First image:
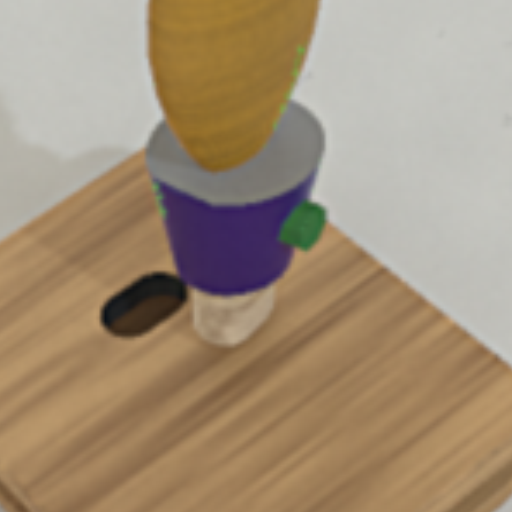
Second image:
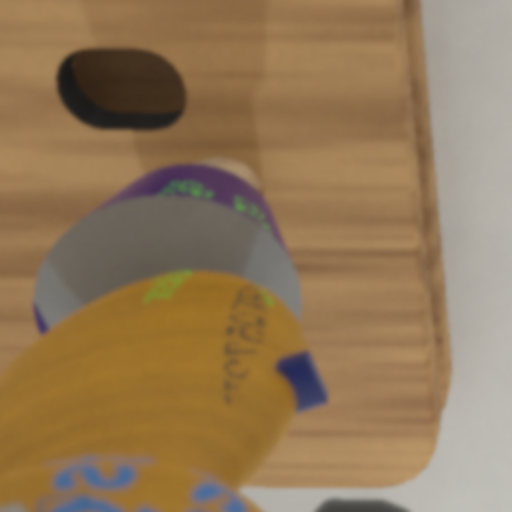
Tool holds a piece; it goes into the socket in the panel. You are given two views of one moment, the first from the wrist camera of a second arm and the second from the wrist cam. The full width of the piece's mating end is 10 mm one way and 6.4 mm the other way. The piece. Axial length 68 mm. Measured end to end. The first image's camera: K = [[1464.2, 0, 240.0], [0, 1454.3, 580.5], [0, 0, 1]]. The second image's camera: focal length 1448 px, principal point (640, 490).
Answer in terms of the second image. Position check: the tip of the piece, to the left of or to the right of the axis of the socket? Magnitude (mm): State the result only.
right, 5.3 mm
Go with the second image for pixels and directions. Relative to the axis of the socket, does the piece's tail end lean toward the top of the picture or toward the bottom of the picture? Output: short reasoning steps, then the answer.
Tip at (203, 197)
30 mm back along its center line: (152, 361)
If it were straight, that would be at (84, 385)
The difference has a component of 22.5 px toward the top of the picture
At about 13.59 px/mm, that's 22.5 / 13.59 = 1.7 mm
Its tail end leans asin(1.7 / 30) = 3° that way, so its tip points toward the bottom of the picture
Final answer: up
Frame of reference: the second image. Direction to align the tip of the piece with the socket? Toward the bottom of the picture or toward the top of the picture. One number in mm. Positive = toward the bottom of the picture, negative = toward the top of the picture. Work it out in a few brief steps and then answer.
Tip at (203, 197), socket at (121, 90)
Gap along the axis ≈ 0.9 mm
Pushed straight in, it lands at (206, 192)
Its miss has a component of 104.2 px toward the bottom of the picture
Scale that way ≈ 11.99 px/mm
Offset = 104.2 / 11.99 = 8.7 mm
Final answer: -8.7
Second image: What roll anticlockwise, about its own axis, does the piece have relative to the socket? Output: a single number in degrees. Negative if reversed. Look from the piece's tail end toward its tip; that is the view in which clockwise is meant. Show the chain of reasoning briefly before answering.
Across its tip, its midline runs from (152, 213) to (254, 181)
Matched to the socket, that would run from (148, 200) to (258, 194)
So it's rolled about 15° anticlockwise
Final answer: 15
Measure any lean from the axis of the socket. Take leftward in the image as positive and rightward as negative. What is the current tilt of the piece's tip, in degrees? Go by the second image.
9°
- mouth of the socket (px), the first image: (144, 304)
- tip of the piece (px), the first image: (233, 318)
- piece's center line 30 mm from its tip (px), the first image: (237, 64)
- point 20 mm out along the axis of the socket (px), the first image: (117, 167)
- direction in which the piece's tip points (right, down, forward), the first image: [-0.01, 0.61, 0.79]
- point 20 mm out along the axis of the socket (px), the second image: (31, 193)
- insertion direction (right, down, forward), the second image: [0.01, -0.58, 0.82]
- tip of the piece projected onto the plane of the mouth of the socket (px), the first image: (234, 323)
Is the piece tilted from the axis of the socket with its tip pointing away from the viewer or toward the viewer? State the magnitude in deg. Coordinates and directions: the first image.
toward, 8°
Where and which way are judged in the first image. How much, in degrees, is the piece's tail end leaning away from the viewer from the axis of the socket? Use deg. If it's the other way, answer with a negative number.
8
